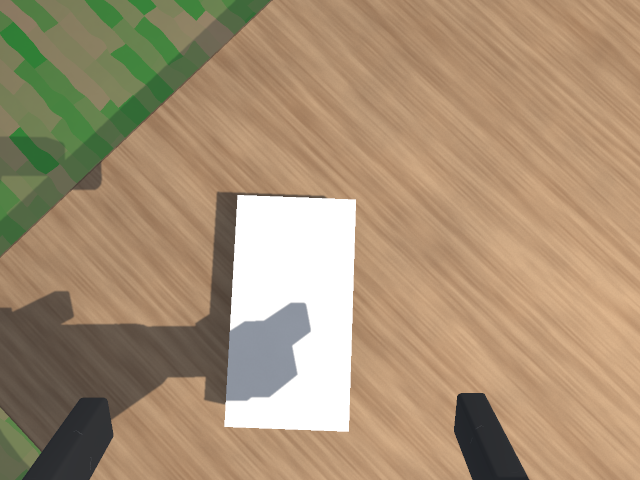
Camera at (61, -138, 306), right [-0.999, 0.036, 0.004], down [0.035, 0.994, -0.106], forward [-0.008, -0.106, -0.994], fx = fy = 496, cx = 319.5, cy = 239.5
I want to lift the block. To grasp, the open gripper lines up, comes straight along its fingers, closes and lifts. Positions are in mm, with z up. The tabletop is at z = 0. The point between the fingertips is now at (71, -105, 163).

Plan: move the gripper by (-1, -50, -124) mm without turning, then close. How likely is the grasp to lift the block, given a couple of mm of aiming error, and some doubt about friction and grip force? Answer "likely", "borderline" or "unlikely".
likely

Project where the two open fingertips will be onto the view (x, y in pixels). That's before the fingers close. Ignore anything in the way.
(209, 263) and (387, 261)

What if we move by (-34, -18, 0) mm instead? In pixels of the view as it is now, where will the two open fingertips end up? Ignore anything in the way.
(234, 344) and (570, 341)

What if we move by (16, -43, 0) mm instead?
(57, 265) and (389, 261)

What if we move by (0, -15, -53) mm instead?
(168, 341) and (414, 338)

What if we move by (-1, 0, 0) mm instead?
(115, 414) and (456, 410)

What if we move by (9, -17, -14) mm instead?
(103, 349) and (410, 345)

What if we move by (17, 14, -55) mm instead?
(126, 419) and (374, 416)

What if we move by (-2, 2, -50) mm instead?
(172, 388) and (424, 385)
